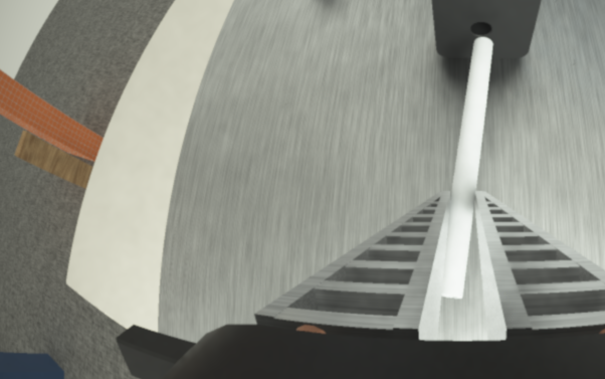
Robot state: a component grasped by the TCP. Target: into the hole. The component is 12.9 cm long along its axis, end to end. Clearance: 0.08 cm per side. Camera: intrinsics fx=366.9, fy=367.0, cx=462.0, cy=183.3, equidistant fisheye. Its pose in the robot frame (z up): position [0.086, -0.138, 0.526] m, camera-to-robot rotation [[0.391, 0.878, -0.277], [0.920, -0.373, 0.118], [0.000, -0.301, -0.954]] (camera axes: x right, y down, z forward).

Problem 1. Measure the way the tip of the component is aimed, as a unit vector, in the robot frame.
[-0.86, 0.50, -0.07]

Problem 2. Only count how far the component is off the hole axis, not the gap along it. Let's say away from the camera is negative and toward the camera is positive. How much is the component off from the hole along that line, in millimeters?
+2.5 mm

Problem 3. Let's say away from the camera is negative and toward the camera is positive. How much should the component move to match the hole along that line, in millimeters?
-2.5 mm

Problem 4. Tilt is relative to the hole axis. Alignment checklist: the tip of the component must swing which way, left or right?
left

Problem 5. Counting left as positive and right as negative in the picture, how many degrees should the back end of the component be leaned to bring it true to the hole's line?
-7°

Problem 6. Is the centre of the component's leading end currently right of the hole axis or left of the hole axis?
right

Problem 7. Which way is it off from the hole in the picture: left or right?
Right

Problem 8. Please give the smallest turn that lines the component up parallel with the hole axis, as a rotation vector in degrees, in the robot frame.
[2, 4, 7]

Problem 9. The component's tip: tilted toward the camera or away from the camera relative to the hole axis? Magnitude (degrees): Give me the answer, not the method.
5° away

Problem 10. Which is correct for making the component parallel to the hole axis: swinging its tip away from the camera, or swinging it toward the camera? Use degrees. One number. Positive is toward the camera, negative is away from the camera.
5
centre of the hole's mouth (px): [481, 29]
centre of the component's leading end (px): [483, 43]
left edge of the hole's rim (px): [470, 29]
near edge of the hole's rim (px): [480, 22]
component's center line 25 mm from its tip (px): [478, 79]
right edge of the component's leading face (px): [492, 44]
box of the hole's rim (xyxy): [470, 22, 491, 36]
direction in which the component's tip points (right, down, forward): [0.13, -0.92, 0.37]
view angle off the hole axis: 48°
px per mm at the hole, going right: 1.8
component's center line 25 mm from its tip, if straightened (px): [484, 82]
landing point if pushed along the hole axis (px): [482, 26]
